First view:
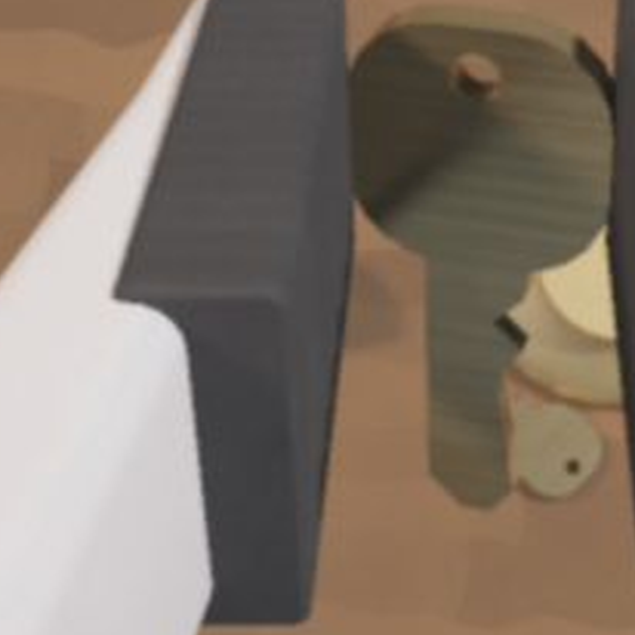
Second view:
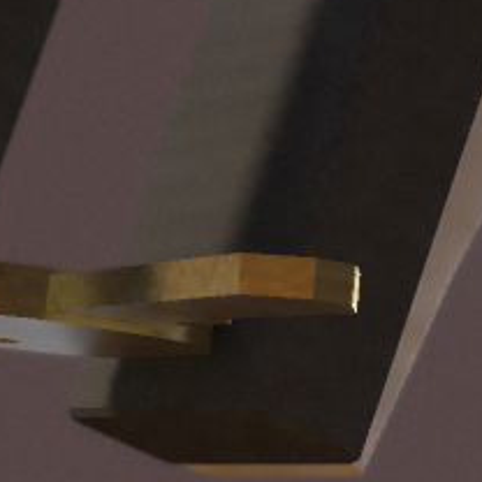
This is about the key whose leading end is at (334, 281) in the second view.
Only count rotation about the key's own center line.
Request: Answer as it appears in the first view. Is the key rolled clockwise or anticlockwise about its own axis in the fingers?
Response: Clockwise
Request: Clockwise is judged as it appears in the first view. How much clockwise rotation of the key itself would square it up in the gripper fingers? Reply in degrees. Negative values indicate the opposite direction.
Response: -15
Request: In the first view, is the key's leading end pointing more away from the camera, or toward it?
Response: Away
